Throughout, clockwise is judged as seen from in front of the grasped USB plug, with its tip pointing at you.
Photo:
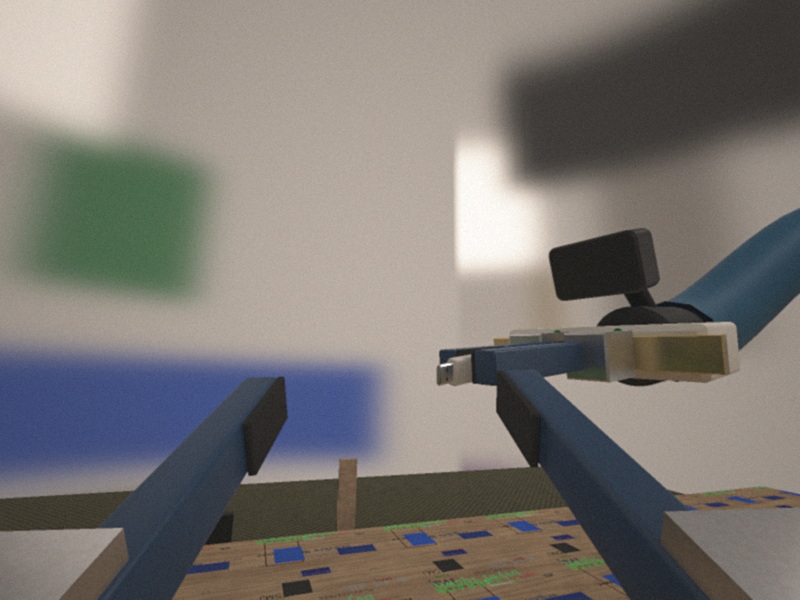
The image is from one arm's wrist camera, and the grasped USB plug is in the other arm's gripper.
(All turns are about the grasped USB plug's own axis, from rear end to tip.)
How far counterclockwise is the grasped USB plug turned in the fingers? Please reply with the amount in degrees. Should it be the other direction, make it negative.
-8
